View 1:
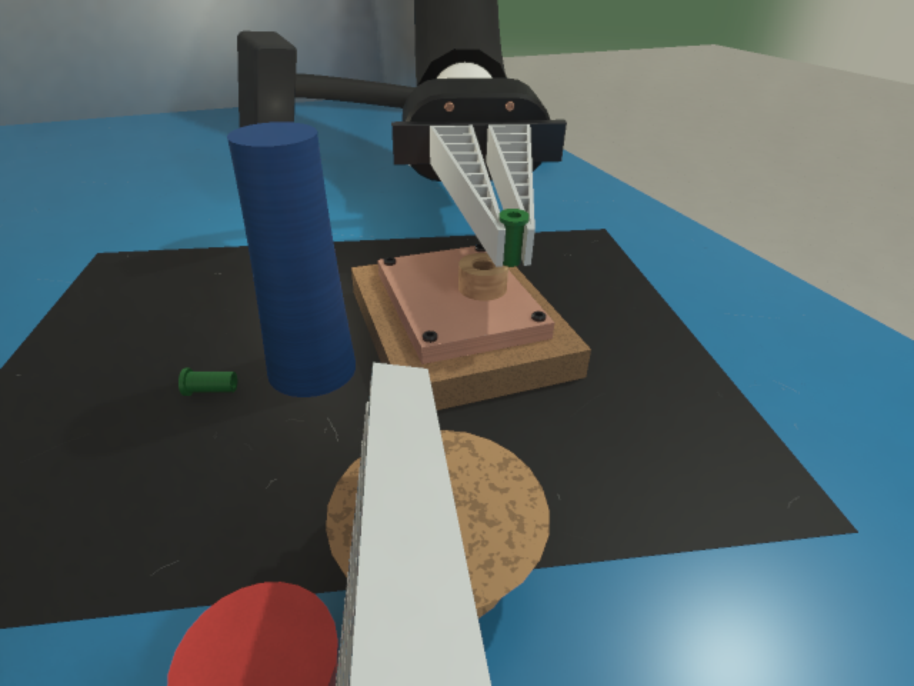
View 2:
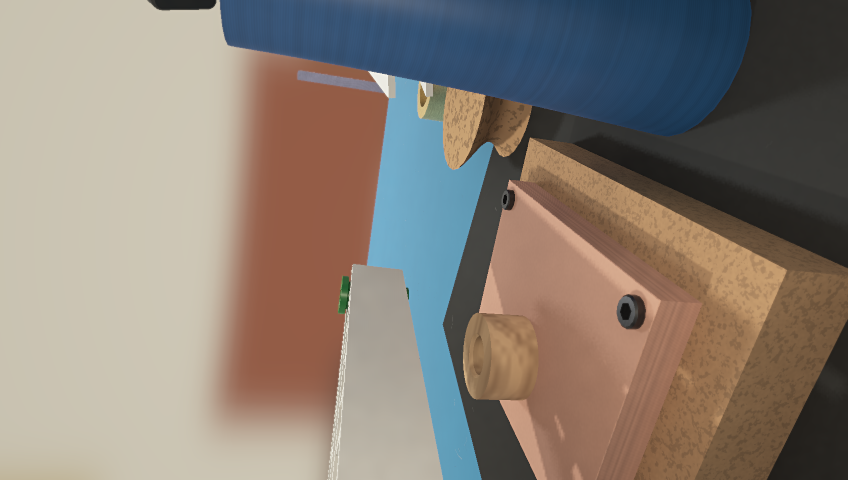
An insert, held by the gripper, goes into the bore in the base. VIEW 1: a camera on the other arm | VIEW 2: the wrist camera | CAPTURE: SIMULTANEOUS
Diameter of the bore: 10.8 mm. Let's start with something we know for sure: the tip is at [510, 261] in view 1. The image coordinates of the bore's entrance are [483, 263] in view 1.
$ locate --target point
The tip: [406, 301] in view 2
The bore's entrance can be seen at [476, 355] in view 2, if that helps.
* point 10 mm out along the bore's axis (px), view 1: [484, 245]
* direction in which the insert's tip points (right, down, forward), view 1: [-0.01, 0.78, 0.62]
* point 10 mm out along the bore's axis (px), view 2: [442, 353]
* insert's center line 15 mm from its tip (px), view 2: [361, 296]
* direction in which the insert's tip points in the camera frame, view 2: [0.98, 0.12, 0.18]
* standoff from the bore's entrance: 16.0 mm
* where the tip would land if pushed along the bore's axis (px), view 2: [452, 304]
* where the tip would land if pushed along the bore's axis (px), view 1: [507, 293]

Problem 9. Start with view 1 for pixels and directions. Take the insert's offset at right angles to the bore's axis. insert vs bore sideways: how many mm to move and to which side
11.9 mm, left

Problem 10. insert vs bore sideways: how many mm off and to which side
11.9 mm, right

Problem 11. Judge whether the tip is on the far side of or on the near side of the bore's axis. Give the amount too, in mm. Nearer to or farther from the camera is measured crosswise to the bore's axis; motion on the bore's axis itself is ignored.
27.4 mm to the near side

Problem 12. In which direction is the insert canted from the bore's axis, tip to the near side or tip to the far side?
far side

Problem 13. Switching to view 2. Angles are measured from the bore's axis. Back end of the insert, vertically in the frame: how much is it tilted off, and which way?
2°, up

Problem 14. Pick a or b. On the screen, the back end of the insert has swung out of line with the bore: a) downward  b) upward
b

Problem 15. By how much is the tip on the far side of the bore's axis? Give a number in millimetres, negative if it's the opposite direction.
+25.7

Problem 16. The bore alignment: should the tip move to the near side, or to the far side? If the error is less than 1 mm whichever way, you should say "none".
near side
